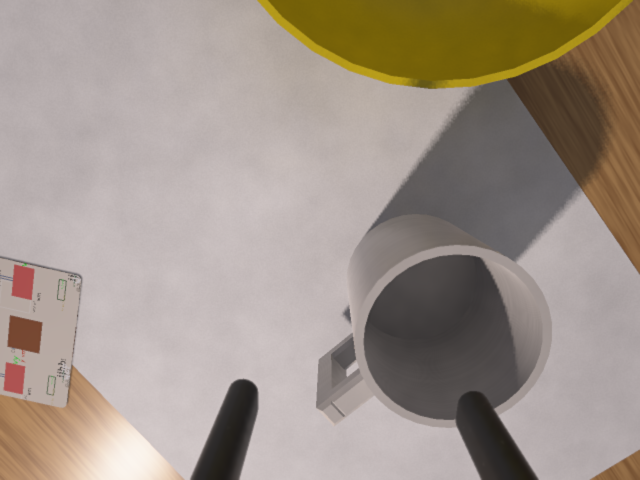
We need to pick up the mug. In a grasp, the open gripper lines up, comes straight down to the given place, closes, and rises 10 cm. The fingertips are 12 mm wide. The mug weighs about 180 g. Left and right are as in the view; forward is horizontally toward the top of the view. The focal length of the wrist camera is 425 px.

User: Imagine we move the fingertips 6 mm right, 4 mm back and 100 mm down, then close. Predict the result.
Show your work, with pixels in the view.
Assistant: Open fingertips: (305, 289) and (407, 294)
Their height above the table: 31 mm
Way in: clear.
The fingers overlap it by 47 mm from their tips.
Width at the pads: 3 mm
Once gripped, the pads press on it head-on.
Weight: about 180 g
Center of mass: (416, 308), 31 mm horizontally from the middle of where it's gripped
The pads can hold that.
Answer: It's held firmly, and lifts cleanly.

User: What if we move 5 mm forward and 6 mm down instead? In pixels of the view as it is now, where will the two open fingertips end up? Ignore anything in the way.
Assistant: (262, 368) and (449, 378)

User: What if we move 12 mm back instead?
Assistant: (260, 438) and (451, 448)

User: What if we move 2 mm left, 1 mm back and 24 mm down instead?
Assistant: (264, 356) and (425, 364)

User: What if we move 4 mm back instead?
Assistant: (259, 411) and (453, 421)
